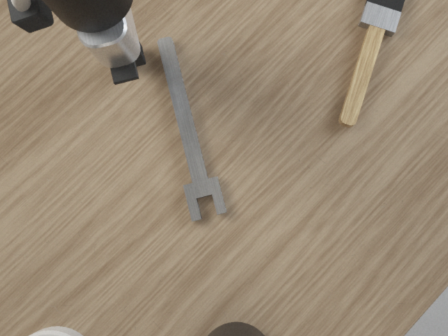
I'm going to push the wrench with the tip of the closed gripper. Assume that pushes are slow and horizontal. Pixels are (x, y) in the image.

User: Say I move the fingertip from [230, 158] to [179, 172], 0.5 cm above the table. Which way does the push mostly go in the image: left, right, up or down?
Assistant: left

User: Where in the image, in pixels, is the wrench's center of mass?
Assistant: [188, 133]

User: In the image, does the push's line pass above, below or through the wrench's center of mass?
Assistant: Below it

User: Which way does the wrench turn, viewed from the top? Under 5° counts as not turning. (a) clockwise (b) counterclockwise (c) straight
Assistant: a
